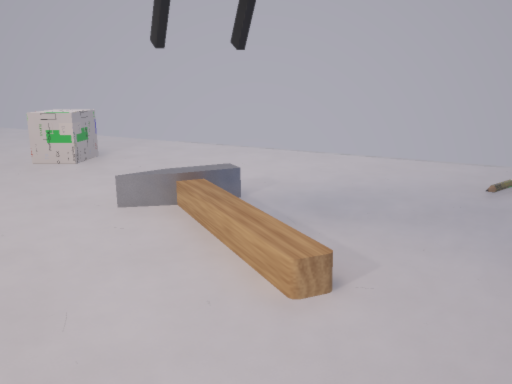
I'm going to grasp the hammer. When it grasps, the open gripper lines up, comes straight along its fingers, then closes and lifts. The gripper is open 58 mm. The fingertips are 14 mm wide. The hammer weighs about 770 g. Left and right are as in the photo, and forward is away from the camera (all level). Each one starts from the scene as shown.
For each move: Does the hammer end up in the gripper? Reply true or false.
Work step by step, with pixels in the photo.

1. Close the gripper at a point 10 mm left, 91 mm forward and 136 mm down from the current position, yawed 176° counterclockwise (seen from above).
Open fingertips: [177, 196] and [232, 190]
Their height above the table: 5 mm
Way in: a finger hits the hammer at [166, 168].
Answer: false

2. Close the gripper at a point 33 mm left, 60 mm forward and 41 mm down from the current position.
Open fingertips: [139, 98] and [201, 97]
Their height above the table: 101 mm
Way in: clear.
Between the pads: nothing. They close 77 mm short of it.
Answer: false
